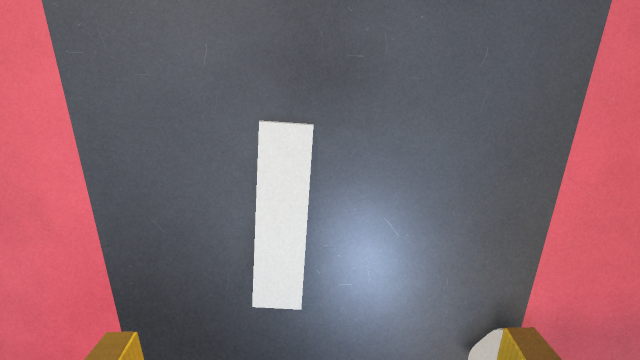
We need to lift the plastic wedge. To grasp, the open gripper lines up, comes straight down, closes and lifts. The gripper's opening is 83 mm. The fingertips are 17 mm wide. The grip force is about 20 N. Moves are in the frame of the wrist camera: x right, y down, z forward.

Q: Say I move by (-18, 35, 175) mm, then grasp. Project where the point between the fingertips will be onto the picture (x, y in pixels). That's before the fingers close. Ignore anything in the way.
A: (293, 290)

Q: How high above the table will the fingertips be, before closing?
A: 11 mm

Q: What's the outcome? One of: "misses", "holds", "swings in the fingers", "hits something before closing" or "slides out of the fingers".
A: holds
